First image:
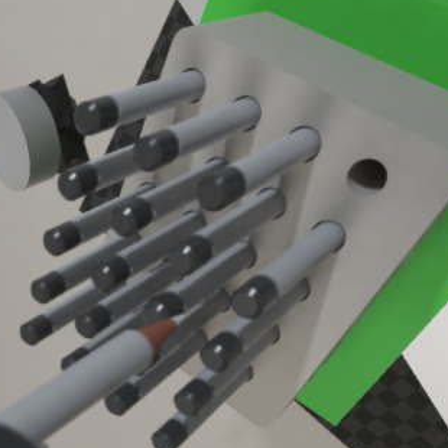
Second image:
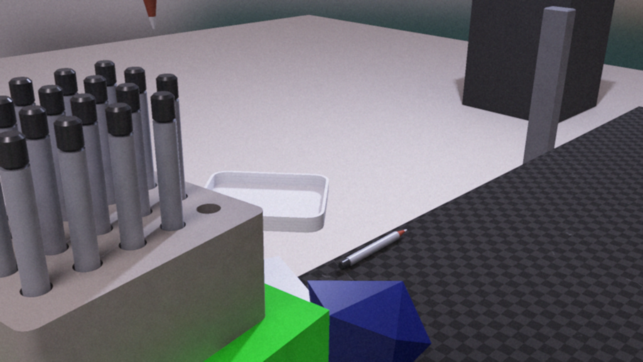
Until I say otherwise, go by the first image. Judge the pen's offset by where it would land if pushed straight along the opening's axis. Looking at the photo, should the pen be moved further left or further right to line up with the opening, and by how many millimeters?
Further right, 8.4 mm

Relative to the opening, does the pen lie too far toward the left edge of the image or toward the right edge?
It lies too far toward the left edge.

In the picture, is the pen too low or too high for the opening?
It's too low in the picture.

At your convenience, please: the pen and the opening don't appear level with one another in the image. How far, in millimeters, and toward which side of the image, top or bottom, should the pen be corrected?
Toward the top, 12.1 mm

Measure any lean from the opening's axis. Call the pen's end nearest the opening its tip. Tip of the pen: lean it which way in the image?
Left

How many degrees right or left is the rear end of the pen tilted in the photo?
3° left.
